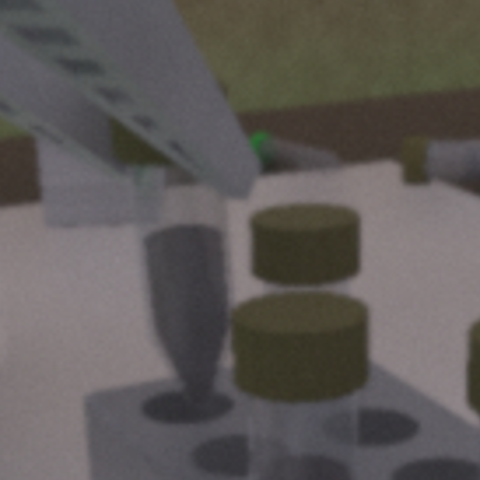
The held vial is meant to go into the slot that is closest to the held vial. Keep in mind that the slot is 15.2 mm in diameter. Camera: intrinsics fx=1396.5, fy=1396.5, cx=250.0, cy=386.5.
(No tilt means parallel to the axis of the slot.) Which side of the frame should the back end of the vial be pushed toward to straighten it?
Right
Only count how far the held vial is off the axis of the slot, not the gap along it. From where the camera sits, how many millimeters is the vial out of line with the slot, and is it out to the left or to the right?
2.2 mm, to the right
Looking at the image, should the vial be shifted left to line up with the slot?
Yes
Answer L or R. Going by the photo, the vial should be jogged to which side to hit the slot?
L
